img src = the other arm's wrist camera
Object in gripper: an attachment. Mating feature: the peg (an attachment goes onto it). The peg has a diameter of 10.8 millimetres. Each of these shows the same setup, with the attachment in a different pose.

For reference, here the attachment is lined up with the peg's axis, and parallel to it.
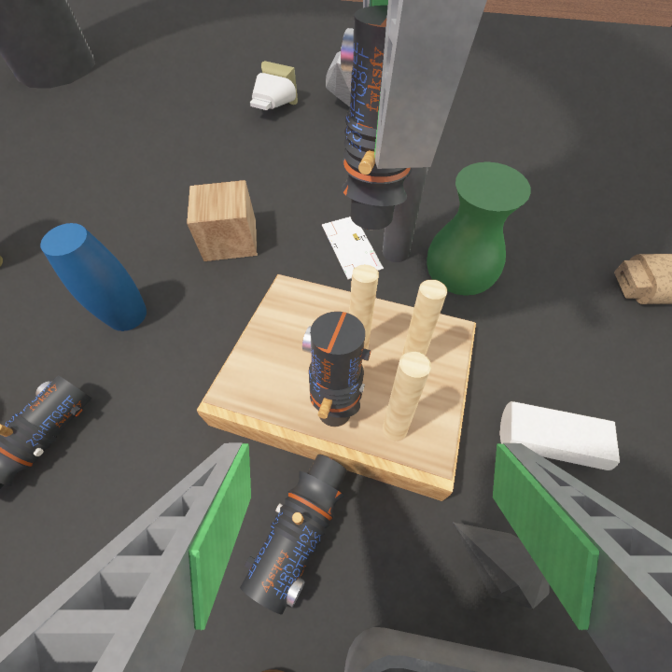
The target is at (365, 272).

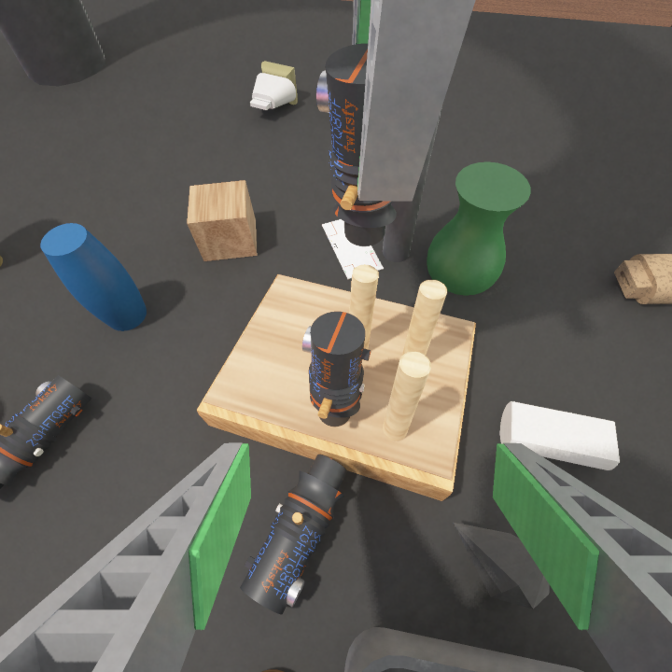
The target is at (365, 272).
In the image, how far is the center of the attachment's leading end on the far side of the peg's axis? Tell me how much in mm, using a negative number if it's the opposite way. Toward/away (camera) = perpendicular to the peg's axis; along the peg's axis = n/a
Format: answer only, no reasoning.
0

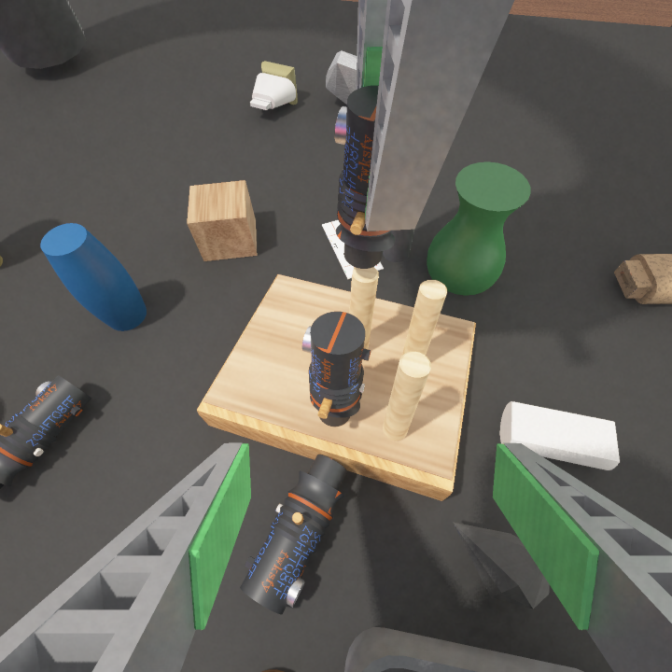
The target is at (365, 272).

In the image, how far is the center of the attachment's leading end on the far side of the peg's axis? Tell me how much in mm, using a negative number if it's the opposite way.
0

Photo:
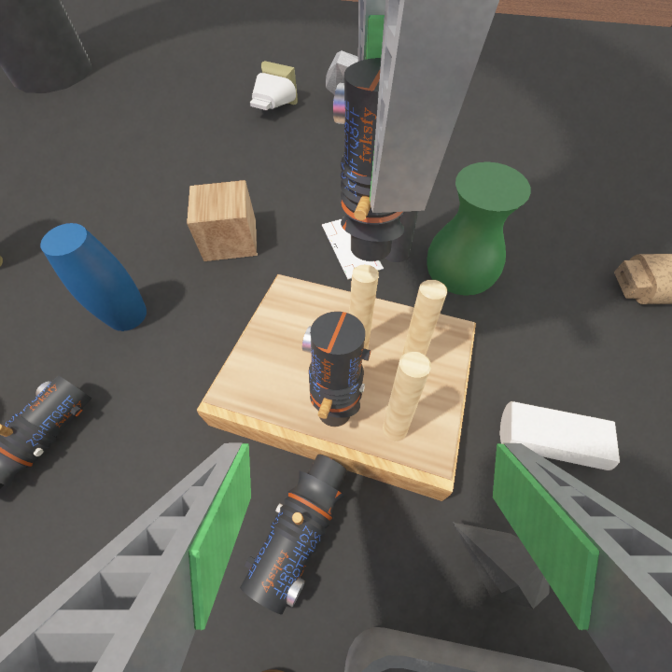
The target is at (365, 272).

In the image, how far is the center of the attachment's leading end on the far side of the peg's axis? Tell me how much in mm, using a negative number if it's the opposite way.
-5

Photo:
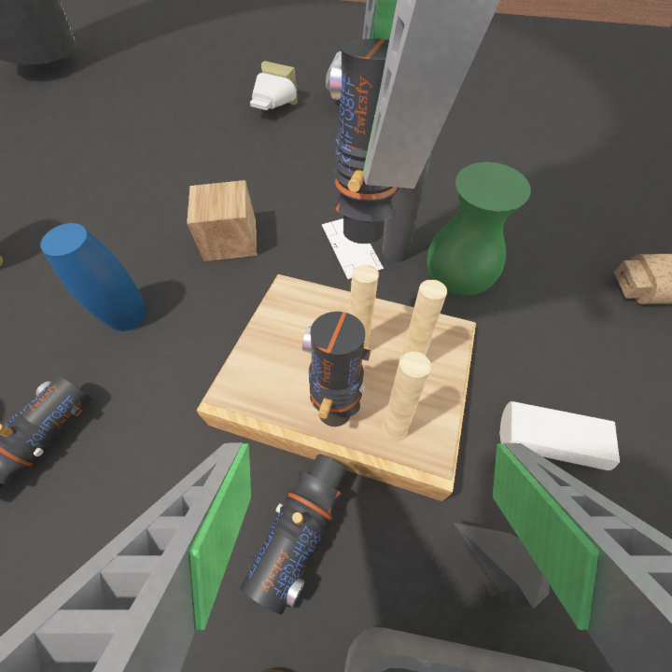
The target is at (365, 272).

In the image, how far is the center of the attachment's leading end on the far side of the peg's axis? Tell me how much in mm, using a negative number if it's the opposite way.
2

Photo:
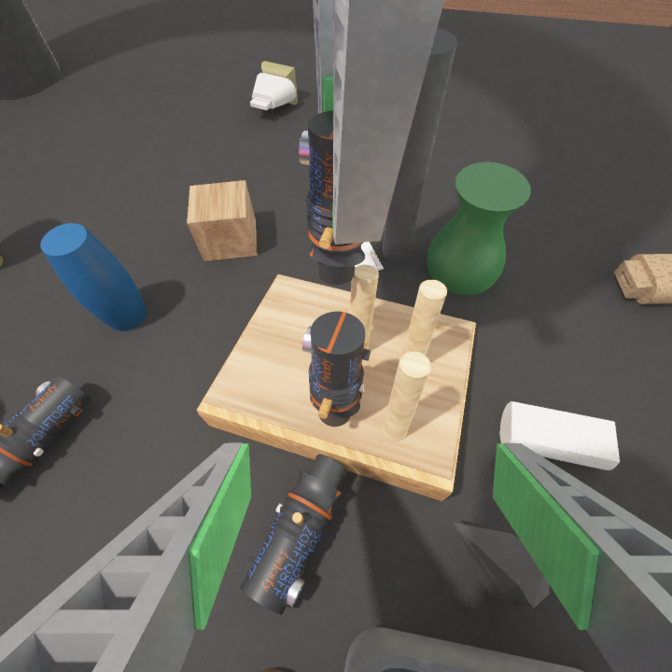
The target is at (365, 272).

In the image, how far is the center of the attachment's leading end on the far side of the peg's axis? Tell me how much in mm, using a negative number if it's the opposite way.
-2

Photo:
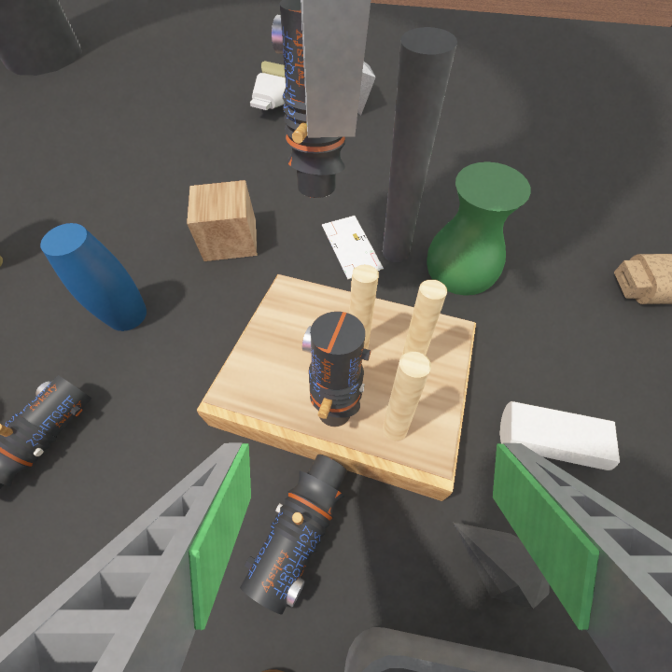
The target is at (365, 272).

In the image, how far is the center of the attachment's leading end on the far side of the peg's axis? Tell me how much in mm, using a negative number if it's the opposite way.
23

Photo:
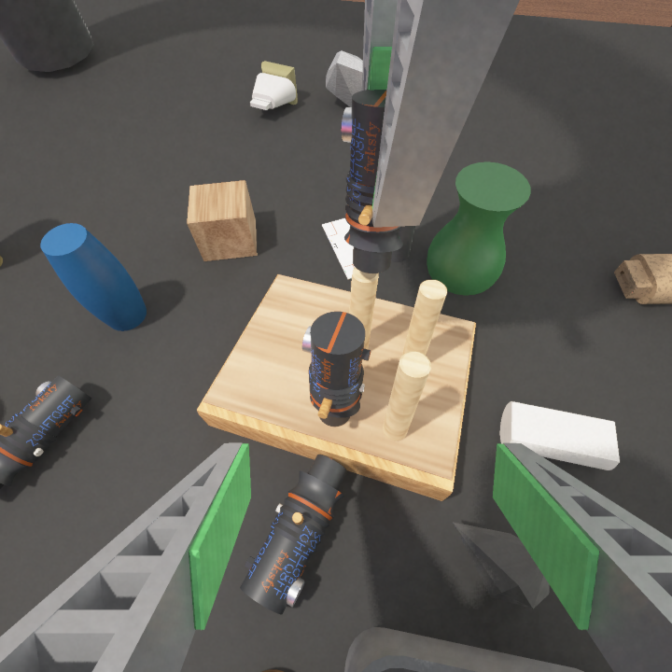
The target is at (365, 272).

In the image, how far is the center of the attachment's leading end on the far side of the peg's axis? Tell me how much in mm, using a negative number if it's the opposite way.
-1
